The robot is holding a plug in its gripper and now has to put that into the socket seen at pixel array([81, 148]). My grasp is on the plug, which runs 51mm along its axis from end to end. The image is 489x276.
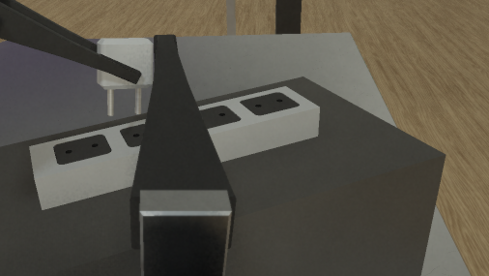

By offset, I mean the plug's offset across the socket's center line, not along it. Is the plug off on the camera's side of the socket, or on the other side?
the camera's side
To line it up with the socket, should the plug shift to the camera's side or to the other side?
the other side
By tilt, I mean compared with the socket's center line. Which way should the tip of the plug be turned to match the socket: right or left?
Right
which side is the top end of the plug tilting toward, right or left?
right
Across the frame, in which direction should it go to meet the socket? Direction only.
left
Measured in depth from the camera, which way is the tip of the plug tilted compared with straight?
Toward the camera
